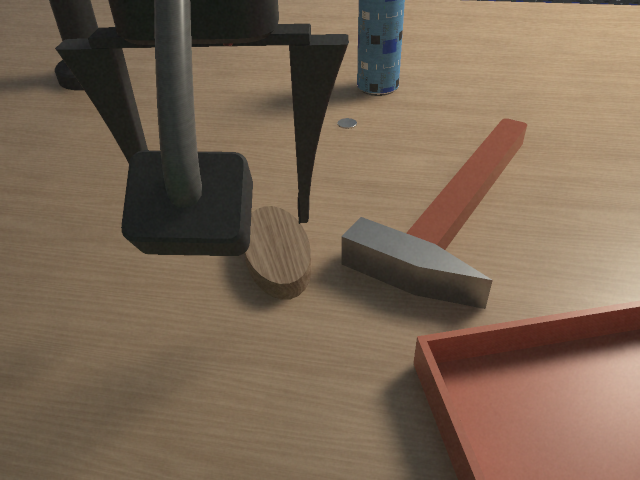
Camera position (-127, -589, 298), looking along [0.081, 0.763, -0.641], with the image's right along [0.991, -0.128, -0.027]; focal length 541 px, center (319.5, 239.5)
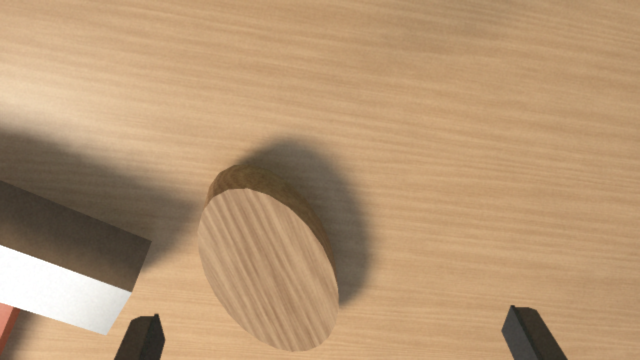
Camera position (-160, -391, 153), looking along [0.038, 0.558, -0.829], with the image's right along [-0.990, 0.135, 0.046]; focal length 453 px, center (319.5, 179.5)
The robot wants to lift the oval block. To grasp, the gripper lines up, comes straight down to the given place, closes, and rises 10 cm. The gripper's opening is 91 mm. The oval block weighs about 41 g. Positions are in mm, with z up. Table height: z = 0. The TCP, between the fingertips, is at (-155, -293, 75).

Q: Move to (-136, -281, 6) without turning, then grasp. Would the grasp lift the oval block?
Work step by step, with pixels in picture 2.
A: Open fingertips: (167, 211) and (391, 208)
Their height above the table: 6 mm
Way in: clear.
The fingers overlap it by 11 mm from their tips.
Width at the pads: 43 mm
Once gripped, the pads press on it about 20° from head-on.
Weight: about 41 g
Center of mass: (273, 267), 31 mm horizontally from the middle of where it's gripped
The pads can hold that.
Answer: Yes.
